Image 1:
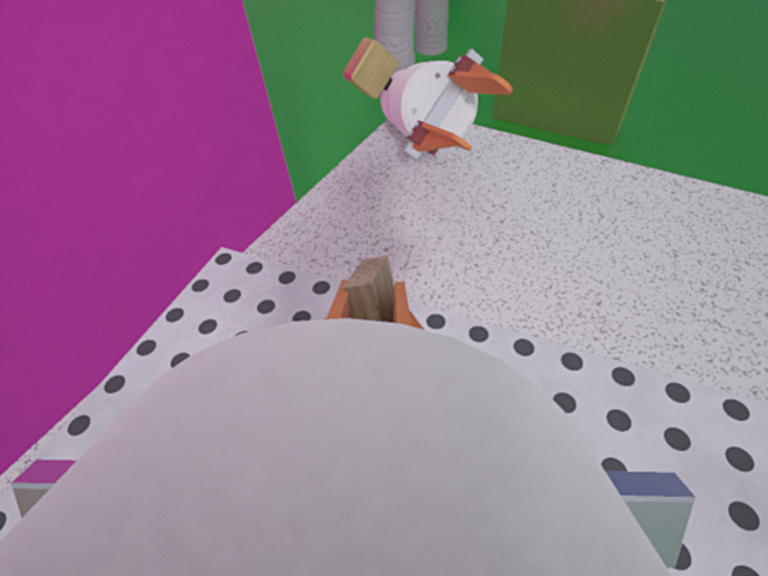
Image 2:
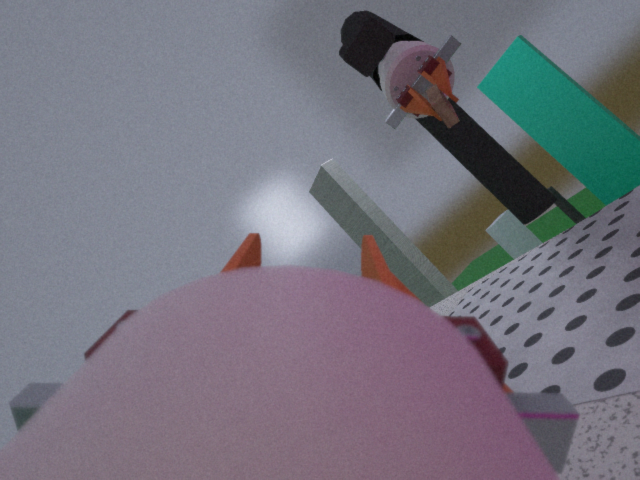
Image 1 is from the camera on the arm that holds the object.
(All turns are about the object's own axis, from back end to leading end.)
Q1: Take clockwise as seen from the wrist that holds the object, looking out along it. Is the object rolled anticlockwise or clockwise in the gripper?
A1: Anticlockwise
